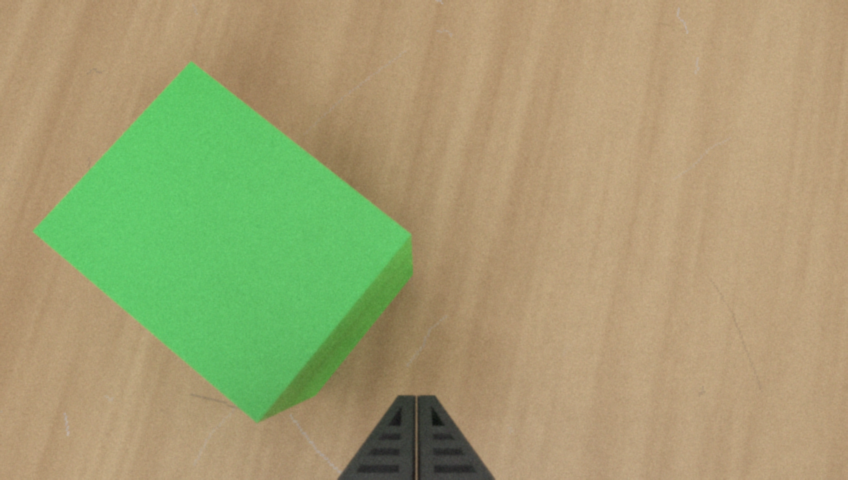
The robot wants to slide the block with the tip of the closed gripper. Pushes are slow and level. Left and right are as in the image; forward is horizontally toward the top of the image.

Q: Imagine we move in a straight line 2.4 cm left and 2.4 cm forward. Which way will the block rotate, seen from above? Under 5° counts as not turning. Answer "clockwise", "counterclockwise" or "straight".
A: straight
